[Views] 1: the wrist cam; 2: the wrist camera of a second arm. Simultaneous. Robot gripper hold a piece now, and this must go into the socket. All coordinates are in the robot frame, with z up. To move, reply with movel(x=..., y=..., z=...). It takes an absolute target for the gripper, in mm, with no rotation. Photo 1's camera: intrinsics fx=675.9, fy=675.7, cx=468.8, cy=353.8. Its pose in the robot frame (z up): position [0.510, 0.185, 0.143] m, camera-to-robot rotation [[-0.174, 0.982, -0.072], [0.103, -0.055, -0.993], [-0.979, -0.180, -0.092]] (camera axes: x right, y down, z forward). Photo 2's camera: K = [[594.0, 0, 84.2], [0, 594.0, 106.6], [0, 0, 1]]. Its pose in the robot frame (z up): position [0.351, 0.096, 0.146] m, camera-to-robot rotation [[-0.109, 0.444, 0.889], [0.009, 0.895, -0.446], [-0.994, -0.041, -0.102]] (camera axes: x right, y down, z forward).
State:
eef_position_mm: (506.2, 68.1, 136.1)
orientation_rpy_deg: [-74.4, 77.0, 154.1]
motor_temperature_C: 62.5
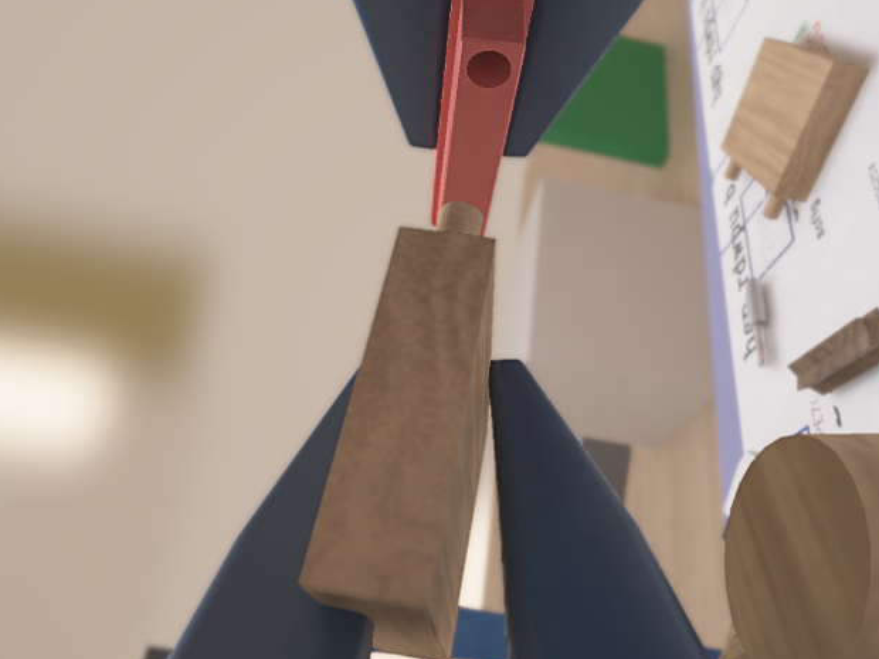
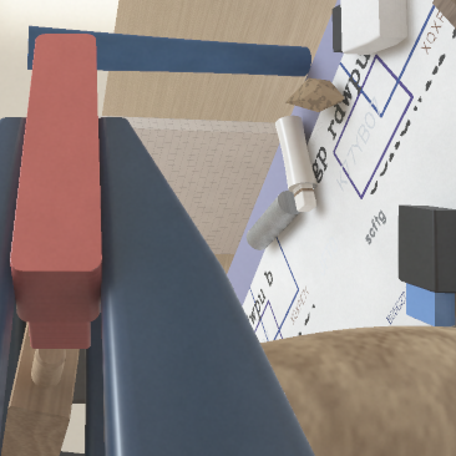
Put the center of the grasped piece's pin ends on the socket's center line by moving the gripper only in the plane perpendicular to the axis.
movel(x=503.5, y=74.3, z=136.5)
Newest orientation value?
[-74.4, 77.0, 154.1]
